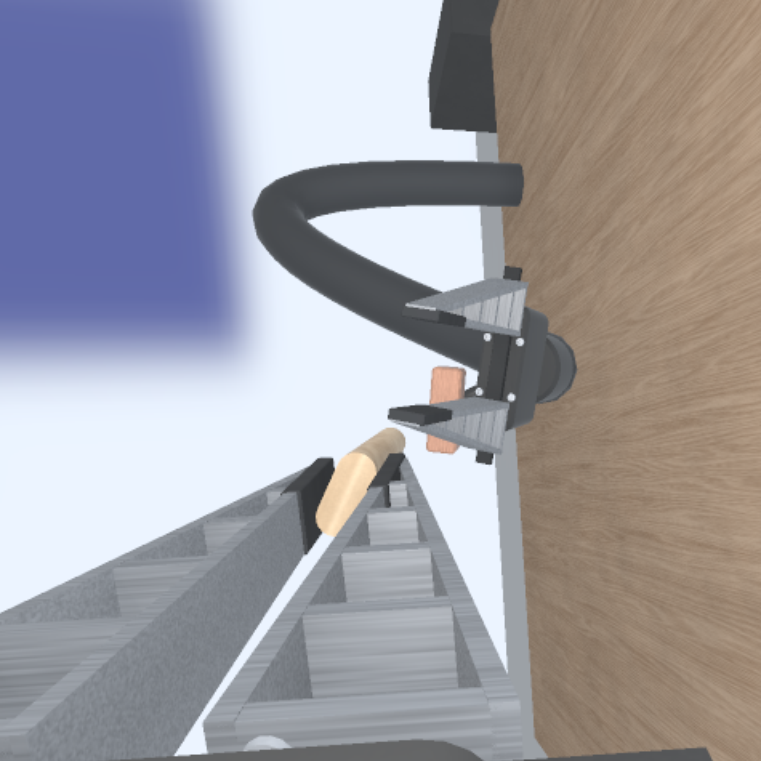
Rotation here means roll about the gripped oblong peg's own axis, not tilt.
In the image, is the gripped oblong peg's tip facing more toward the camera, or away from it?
away

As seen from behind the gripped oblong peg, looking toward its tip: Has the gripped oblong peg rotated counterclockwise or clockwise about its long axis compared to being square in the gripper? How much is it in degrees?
28° clockwise
